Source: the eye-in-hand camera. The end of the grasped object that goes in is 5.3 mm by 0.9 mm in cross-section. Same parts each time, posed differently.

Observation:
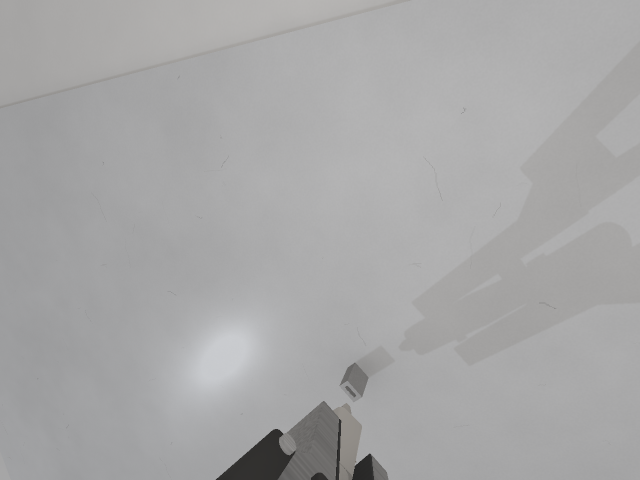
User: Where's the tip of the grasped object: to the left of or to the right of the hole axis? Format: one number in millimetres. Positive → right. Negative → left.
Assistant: 1.0

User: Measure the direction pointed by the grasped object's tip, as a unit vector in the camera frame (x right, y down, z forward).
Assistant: [0.27, -0.32, 0.91]

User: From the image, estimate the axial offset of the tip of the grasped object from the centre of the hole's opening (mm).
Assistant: 7.2

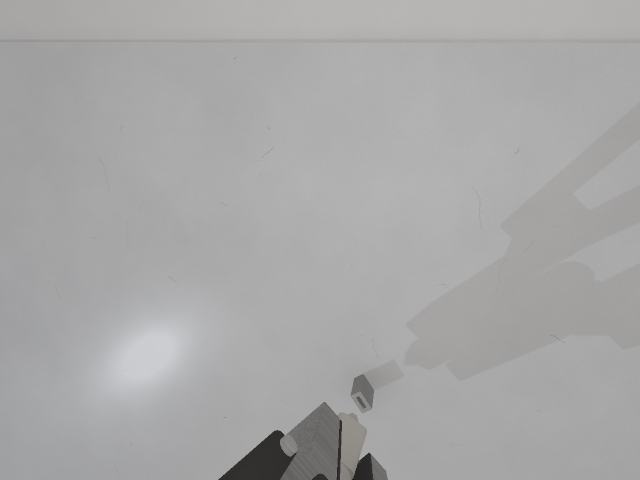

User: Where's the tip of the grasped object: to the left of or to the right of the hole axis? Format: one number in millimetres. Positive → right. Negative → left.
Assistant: -2.0

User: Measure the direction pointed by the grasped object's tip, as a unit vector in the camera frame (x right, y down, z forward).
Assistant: [0.34, -0.18, 0.92]

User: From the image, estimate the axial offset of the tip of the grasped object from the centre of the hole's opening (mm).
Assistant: 7.0

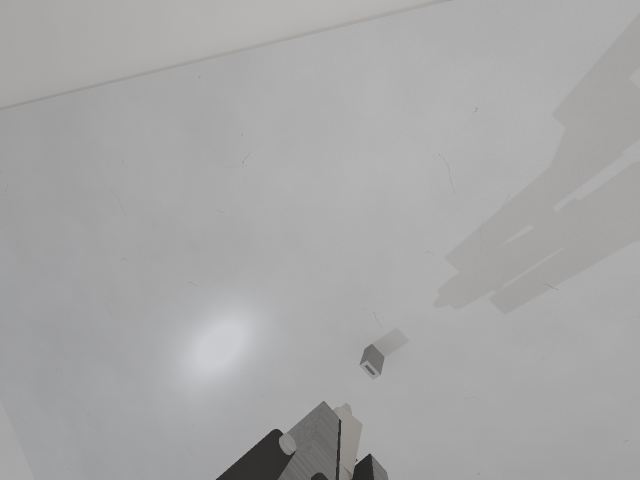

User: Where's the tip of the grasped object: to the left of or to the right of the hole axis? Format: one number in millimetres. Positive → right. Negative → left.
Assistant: -4.9

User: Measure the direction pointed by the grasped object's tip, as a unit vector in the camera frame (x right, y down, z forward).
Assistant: [0.27, -0.32, 0.91]

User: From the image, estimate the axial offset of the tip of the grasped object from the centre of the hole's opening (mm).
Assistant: 23.8

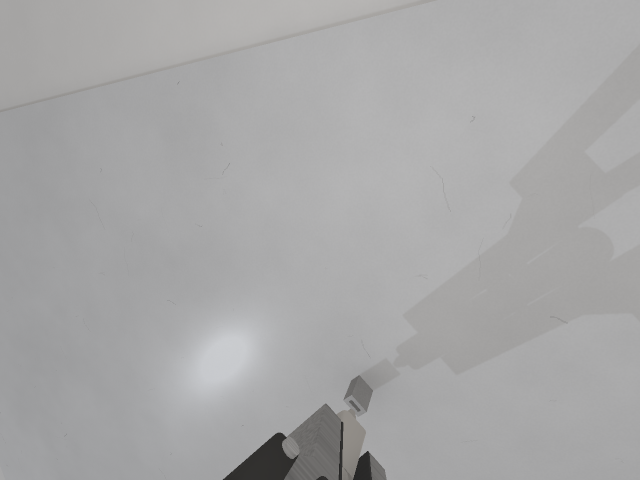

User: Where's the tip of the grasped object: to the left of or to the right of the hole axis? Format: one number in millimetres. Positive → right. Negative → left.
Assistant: 0.0

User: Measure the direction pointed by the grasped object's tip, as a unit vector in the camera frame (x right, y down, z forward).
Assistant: [0.33, -0.24, 0.91]

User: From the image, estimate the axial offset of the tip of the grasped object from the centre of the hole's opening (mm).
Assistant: 2.8

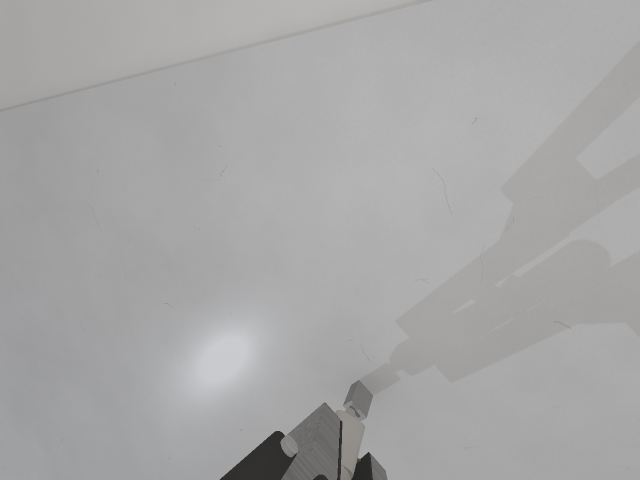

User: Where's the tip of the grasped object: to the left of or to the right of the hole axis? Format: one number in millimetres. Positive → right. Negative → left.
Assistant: -1.4

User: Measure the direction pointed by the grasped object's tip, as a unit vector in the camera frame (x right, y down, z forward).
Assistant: [0.31, -0.27, 0.91]

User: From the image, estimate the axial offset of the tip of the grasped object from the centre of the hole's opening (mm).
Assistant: 0.2

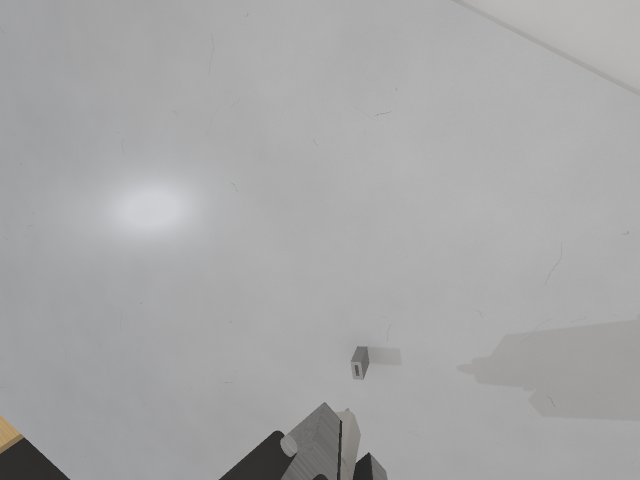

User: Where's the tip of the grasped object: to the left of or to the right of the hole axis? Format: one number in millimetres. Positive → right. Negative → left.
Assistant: 2.9

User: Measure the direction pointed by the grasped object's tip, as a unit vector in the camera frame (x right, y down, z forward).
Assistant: [0.26, -0.23, 0.94]

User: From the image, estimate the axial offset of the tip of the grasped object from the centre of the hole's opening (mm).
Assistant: 22.5

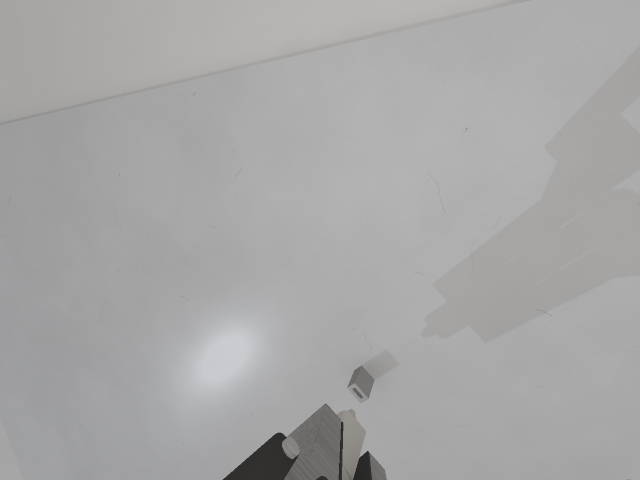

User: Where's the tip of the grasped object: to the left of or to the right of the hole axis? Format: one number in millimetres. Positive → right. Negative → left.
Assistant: 0.7

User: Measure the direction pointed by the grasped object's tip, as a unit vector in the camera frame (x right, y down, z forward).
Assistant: [0.34, -0.24, 0.91]

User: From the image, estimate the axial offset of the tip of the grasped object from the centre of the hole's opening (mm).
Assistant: 14.8

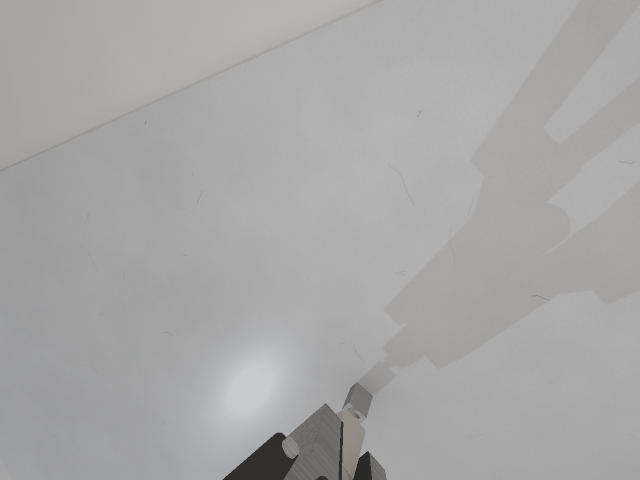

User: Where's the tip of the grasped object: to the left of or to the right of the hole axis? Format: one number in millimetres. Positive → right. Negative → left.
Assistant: -1.0

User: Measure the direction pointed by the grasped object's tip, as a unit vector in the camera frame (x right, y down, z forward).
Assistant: [0.33, -0.26, 0.91]

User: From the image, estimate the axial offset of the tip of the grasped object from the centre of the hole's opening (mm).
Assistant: 0.4
